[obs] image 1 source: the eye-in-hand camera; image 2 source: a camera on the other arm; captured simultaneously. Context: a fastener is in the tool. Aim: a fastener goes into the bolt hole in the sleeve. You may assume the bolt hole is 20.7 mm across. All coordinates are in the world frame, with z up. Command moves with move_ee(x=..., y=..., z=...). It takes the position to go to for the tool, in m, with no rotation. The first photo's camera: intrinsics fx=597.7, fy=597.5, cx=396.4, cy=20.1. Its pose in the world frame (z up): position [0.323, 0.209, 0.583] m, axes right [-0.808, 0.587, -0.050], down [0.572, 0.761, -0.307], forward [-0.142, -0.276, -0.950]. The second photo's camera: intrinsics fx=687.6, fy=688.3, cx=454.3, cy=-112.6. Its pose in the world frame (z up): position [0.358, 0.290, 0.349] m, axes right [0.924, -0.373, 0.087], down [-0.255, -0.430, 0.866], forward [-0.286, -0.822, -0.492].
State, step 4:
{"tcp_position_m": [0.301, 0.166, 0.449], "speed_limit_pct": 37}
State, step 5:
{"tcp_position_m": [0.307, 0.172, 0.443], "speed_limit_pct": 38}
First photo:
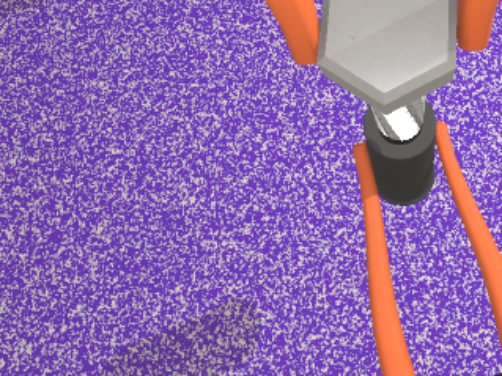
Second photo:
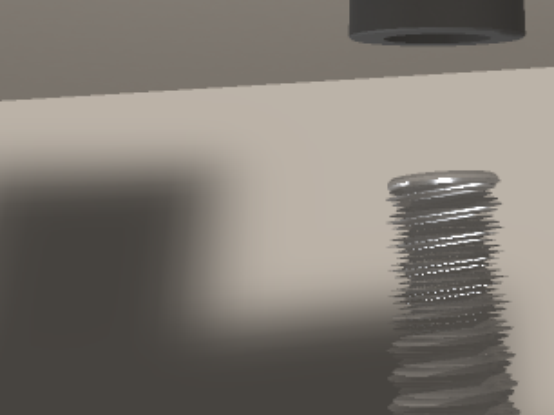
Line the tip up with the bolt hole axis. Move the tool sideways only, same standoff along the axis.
move_ee(x=0.304, y=0.166, z=0.442)

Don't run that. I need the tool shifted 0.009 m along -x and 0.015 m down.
move_ee(x=0.298, y=0.172, z=0.428)
